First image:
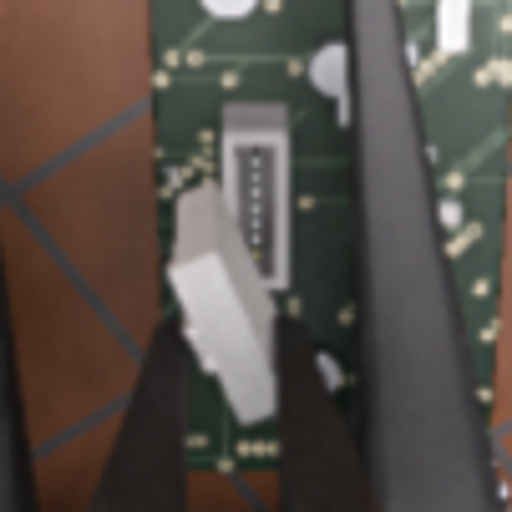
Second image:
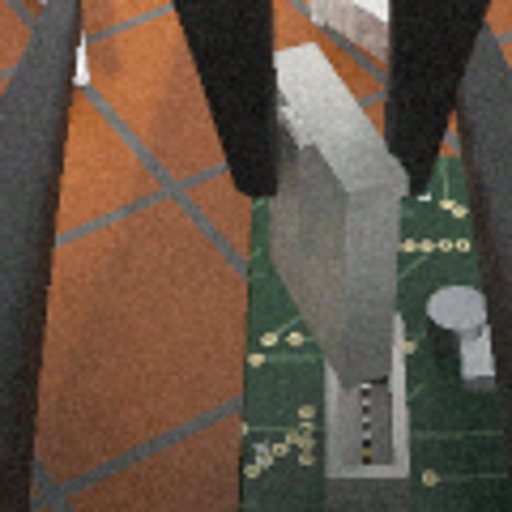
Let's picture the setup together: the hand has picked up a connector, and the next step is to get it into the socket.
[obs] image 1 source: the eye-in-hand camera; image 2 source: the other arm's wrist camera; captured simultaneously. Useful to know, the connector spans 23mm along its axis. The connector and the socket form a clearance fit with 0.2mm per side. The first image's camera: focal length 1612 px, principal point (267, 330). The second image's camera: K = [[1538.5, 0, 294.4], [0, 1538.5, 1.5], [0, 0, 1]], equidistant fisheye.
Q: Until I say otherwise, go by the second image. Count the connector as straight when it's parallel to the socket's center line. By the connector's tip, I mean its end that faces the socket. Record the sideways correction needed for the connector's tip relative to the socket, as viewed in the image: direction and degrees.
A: Right, 1.5°

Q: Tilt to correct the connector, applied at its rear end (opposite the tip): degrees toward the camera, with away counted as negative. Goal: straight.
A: 1.9°

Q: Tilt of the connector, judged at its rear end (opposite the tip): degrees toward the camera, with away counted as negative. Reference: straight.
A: -1.9°

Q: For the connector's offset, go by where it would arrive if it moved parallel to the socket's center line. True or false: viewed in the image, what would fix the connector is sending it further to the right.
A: True

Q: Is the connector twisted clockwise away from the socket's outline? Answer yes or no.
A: No

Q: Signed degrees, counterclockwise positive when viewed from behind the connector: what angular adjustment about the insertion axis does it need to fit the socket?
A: -22.4

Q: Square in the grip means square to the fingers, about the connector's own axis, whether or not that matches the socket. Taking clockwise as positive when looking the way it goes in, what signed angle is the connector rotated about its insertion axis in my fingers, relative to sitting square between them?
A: -22.4°

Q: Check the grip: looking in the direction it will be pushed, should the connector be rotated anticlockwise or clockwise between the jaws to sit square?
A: It should be rotated clockwise between the jaws.
